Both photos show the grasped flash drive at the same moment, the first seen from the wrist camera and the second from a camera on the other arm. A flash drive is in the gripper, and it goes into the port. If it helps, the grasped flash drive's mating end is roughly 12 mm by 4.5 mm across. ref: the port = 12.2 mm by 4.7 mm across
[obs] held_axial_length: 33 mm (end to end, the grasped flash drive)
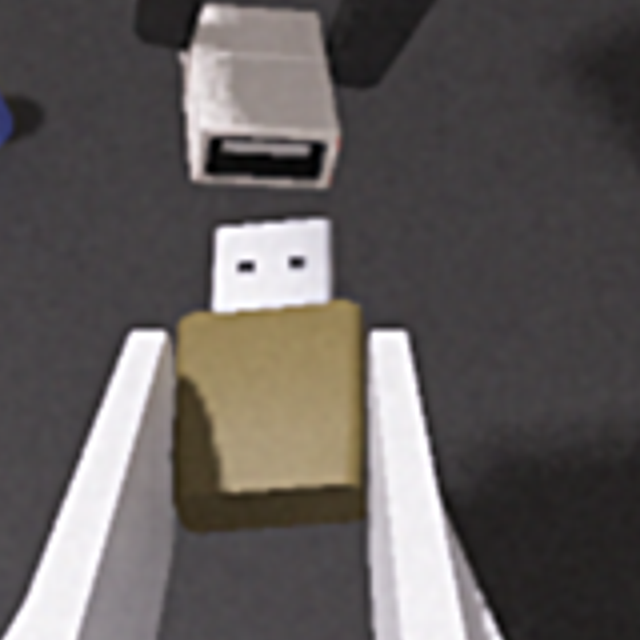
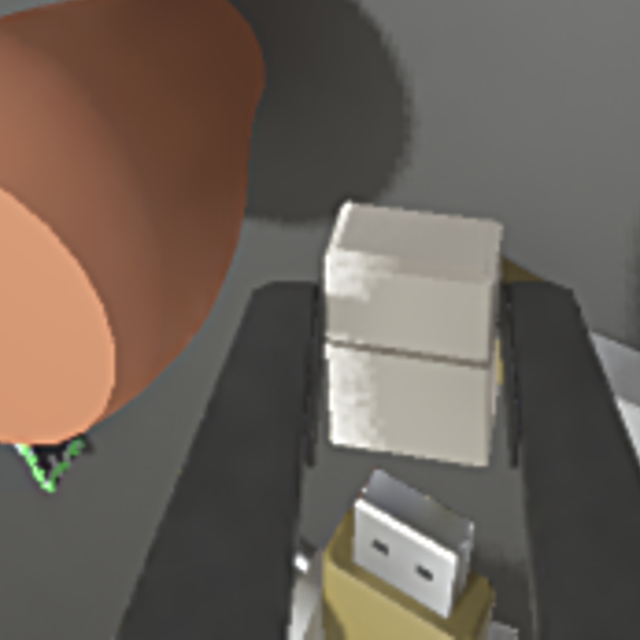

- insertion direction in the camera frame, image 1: [-0.11, -0.73, 0.68]
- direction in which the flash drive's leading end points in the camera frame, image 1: [0.00, -0.82, 0.58]
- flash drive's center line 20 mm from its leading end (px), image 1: (272, 392)
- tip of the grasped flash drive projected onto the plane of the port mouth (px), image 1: (265, 158)

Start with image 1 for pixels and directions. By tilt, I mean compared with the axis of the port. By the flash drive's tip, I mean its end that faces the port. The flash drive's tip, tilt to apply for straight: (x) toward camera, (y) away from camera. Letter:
y

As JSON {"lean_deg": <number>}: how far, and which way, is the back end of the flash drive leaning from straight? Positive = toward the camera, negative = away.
{"lean_deg": -7}
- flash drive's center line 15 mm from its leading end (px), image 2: (407, 585)
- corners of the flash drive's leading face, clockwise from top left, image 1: (215, 227), (329, 217), (334, 244), (224, 254)
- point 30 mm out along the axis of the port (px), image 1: (291, 353)

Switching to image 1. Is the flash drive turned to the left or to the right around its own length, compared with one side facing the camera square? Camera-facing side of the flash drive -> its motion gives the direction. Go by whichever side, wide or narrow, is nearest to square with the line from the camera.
left

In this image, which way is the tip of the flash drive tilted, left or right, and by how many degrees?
Right, 7 degrees

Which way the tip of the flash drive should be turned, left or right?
It should be turned to the left.

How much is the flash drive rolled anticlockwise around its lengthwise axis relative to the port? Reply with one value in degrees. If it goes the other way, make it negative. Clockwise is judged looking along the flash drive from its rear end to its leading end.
17

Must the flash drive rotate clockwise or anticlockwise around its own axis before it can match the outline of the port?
clockwise
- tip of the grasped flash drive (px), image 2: (415, 511)
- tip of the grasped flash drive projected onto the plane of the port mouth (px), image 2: (415, 422)
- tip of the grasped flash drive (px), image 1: (275, 236)

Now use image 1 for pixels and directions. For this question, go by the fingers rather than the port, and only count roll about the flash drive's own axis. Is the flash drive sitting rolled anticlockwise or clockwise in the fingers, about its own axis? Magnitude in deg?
8° anticlockwise
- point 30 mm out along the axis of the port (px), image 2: (415, 622)
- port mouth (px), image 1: (265, 158)
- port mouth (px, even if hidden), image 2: (415, 422)
